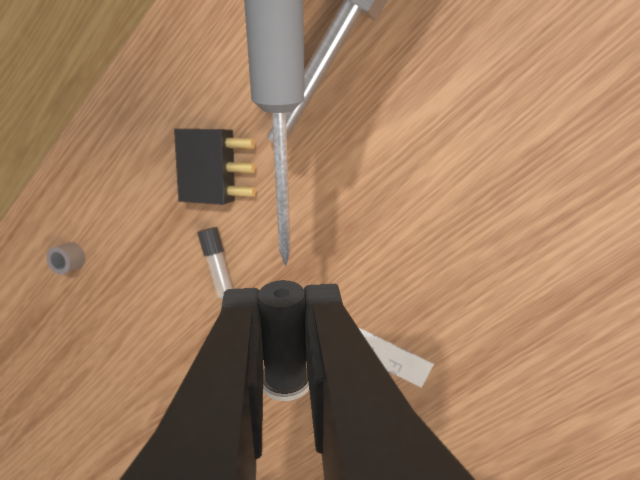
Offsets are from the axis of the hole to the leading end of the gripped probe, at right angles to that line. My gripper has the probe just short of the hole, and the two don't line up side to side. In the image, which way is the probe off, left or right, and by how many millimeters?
Right, 1 mm
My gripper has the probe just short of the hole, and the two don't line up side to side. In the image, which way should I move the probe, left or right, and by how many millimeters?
Left, 1 mm
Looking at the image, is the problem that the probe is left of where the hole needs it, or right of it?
It's right of it.
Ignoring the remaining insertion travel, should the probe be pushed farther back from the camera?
No.
